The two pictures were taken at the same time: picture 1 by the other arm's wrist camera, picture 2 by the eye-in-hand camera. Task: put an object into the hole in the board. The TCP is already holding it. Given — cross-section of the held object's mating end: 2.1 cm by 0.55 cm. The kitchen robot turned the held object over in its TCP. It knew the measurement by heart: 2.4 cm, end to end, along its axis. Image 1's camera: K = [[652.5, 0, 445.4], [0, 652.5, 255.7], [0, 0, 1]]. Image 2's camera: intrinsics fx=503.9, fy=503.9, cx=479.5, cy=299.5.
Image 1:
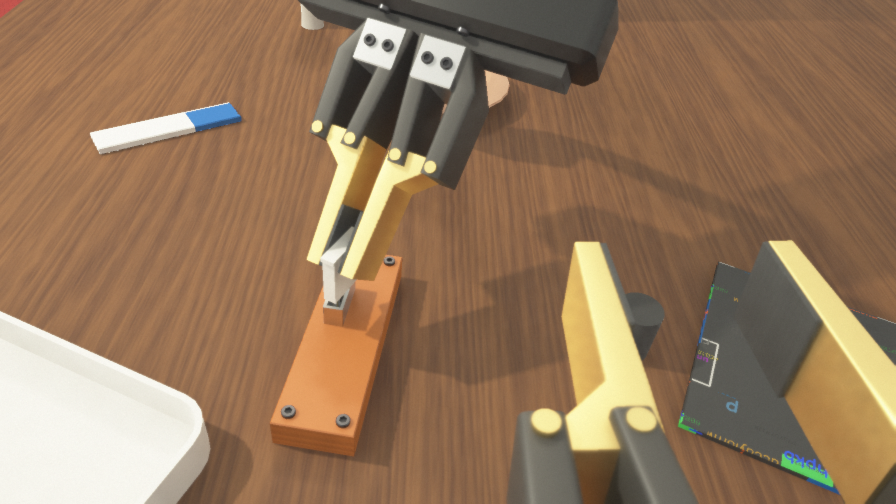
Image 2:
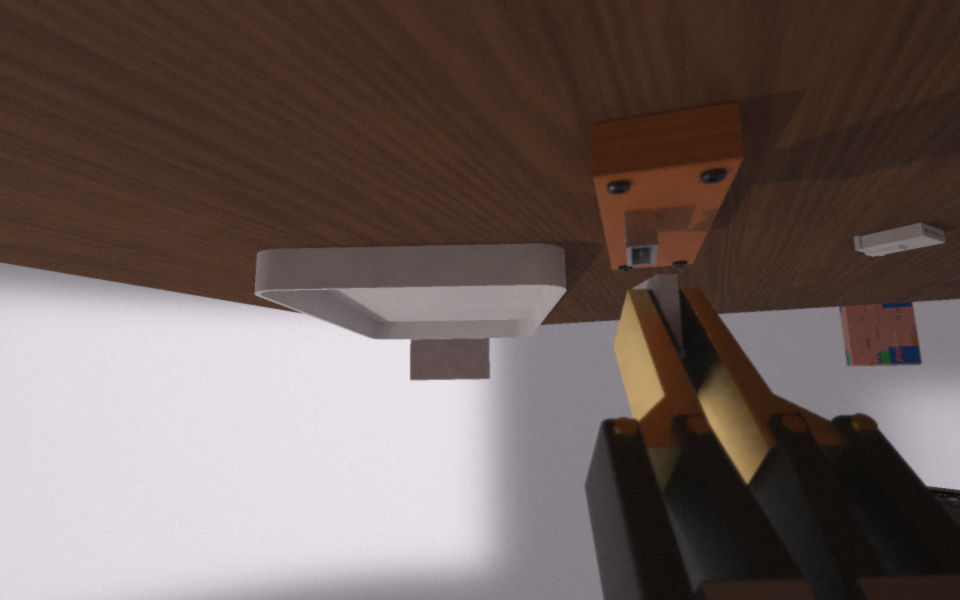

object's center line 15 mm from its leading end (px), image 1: (343, 260)
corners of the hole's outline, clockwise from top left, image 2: (631, 248), (653, 246), (650, 263), (631, 265)
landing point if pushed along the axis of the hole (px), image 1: (343, 297)
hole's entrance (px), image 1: (339, 288)
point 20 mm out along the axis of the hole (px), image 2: (646, 323)
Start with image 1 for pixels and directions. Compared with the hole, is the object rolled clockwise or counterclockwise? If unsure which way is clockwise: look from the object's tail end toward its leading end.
clockwise
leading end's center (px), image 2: (653, 280)
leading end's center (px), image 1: (343, 286)
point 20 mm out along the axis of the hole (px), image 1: (338, 254)
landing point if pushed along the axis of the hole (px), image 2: (651, 259)
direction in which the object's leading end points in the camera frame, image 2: [-0.01, -0.99, 0.17]
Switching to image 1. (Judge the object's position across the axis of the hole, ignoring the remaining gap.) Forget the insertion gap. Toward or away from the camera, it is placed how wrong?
Too much toward the camera
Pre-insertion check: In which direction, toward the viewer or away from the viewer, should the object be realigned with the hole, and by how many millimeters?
Away from the viewer, 5.1 mm
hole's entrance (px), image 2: (641, 256)
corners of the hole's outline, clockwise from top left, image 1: (339, 271), (351, 273), (340, 307), (326, 305)
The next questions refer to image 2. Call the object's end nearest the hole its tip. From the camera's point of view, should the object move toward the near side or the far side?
Toward the near side.
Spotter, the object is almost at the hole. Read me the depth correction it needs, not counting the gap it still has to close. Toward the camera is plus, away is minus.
+4.6 mm
